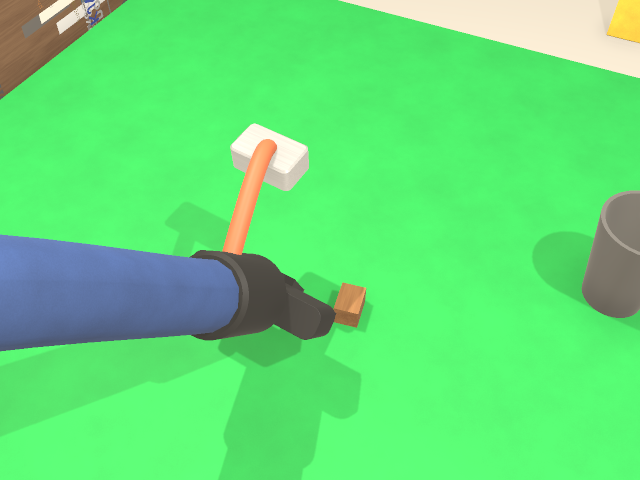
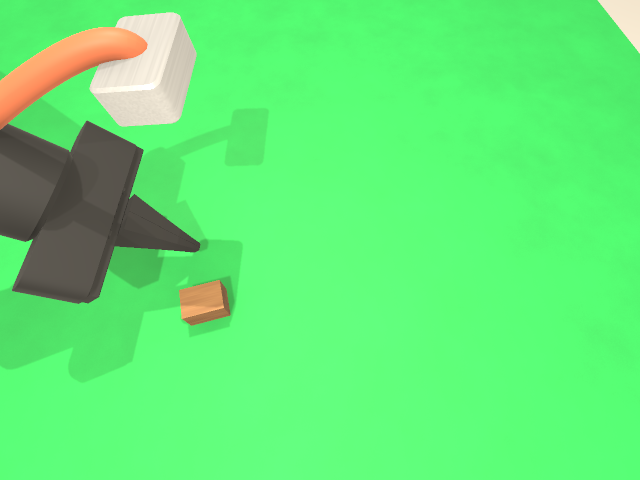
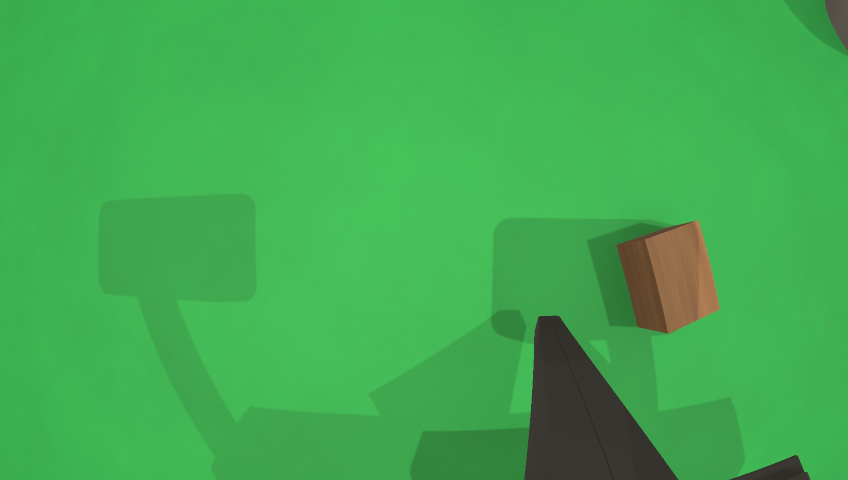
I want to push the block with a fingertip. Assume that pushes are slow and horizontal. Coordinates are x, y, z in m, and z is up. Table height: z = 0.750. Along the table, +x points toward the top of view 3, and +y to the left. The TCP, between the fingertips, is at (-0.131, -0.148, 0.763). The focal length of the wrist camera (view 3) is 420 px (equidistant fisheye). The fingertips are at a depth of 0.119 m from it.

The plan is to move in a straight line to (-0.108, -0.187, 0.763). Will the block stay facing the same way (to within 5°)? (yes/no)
no

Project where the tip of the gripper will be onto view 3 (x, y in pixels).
(658, 241)

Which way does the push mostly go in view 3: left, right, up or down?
right

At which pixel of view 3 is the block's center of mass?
(668, 276)
